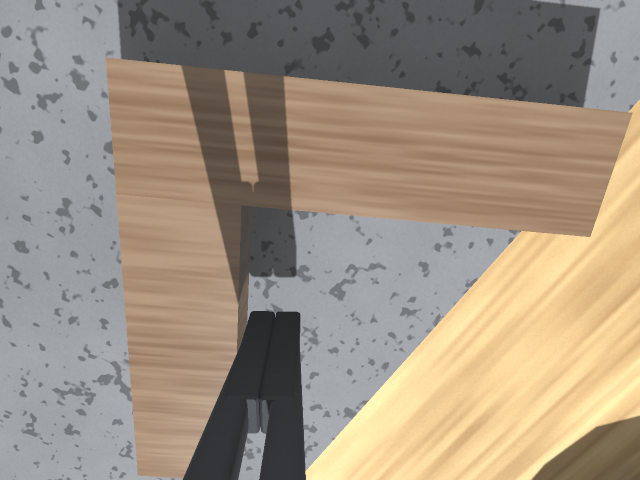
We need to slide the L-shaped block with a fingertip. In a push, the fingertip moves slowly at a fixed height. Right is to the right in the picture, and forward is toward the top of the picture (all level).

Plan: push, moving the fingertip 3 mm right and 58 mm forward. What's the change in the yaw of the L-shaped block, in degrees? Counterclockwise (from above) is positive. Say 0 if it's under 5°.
0

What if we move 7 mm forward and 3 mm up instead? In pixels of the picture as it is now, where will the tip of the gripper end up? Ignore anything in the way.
(273, 308)

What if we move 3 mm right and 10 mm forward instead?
(283, 294)
